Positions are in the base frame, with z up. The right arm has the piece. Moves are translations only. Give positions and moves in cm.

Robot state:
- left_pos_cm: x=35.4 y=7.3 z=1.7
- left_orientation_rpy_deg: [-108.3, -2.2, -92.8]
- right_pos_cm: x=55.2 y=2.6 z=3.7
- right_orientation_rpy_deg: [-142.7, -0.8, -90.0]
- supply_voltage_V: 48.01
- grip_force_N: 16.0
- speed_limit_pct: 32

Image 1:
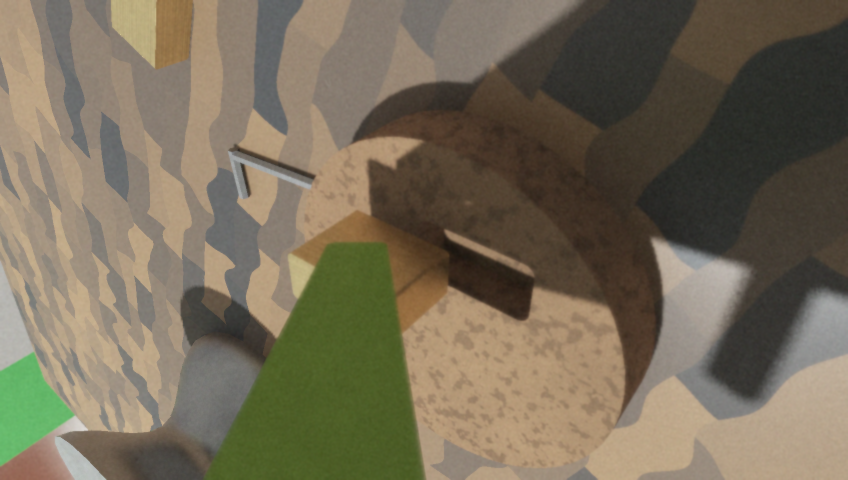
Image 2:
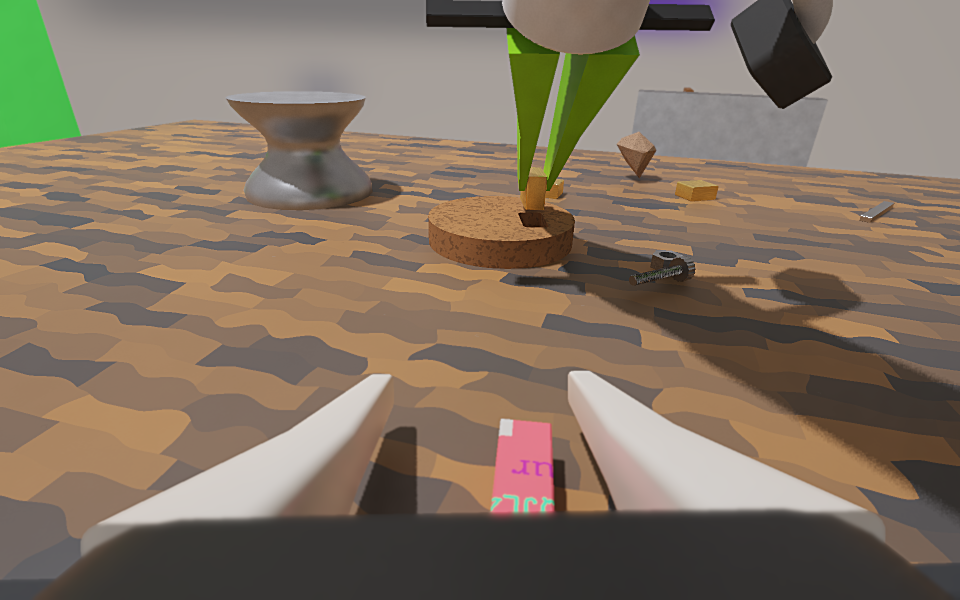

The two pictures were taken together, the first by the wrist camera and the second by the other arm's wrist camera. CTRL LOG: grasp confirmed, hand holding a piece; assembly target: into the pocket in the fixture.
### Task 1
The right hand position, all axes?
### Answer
x=55.2 y=2.6 z=3.7

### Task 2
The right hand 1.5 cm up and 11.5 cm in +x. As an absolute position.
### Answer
x=66.7 y=2.6 z=5.2
